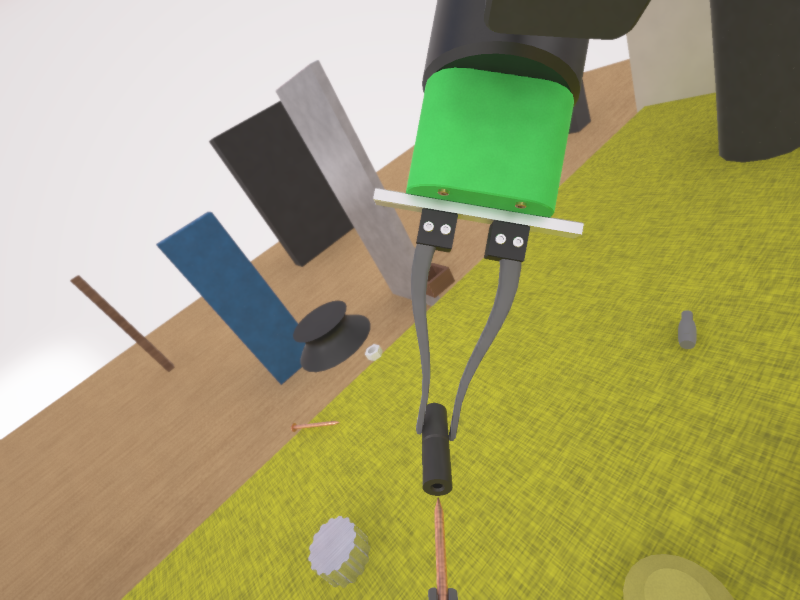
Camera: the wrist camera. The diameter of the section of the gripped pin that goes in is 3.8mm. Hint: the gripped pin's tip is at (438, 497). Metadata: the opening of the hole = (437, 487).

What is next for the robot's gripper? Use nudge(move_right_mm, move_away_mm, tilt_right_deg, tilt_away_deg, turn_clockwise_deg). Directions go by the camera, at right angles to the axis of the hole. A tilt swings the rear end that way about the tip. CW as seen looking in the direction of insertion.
nudge(-0.1, 0.0, 0, 0, 0)
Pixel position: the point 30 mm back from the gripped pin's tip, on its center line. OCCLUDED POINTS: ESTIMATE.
(442, 582)
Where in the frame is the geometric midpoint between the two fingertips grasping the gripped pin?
(442, 593)
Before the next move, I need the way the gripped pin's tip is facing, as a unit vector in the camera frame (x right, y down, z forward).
[0.04, -0.56, 0.83]
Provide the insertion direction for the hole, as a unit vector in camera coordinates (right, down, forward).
[0.04, -0.56, 0.83]
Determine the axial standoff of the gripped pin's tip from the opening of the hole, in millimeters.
4 mm
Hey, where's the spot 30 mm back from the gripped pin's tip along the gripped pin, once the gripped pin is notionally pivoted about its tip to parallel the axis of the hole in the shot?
(442, 582)
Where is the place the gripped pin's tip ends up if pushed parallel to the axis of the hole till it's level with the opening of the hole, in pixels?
(437, 487)
